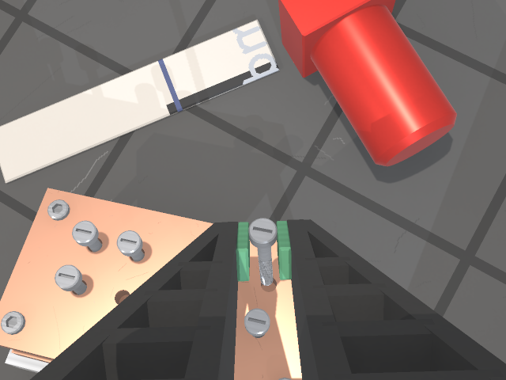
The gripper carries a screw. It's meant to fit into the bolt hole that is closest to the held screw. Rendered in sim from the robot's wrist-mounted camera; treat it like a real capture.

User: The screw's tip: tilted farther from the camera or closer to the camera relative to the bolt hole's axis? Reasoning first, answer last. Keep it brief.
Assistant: Tip at x=266, y=280
20 mm back along its center line: x=263, y=242
If it were straight, that would be at x=265, y=252
The difference has a component of 10.2 px farther from the camera
At about 4.65 px/mm, that's 10.2 / 4.65 = 2.2 mm
Its tail end leans asin(2.2 / 20) = 6° that way, so its tip points closer to the camera
=> closer
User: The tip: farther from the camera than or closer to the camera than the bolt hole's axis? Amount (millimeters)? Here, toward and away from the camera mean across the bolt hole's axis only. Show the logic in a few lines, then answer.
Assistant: Tip at x=266, y=280, bolt hole at x=268, y=284
Gap along the axis ≈ 4.7 mm
Pushed straight in, it lands at x=267, y=285
Its miss has a component of 1.1 px closer to the camera
Scale that way ≈ 4.04 px/mm
Offset = 1.1 / 4.04 = 0.3 mm
=> closer, 0.3 mm
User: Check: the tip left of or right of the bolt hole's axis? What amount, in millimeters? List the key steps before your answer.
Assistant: Tip at x=266, y=280, bolt hole at x=268, y=284
Gap along the axis ≈ 4.7 mm
Pushed straight in, it lands at x=267, y=285
Its miss has a component of 1.8 px left
Scale that way ≈ 4.14 px/mm
Offset = 1.8 / 4.14 = 0.4 mm
=> left, 0.4 mm
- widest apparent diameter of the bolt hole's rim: 16 px
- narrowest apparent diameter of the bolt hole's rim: 15 px
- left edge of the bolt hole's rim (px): x=260, y=284
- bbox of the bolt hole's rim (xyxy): [260, 276, 276, 291]
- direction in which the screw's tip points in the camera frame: [0.05, 0.51, 0.86]
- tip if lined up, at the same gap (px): x=268, y=278
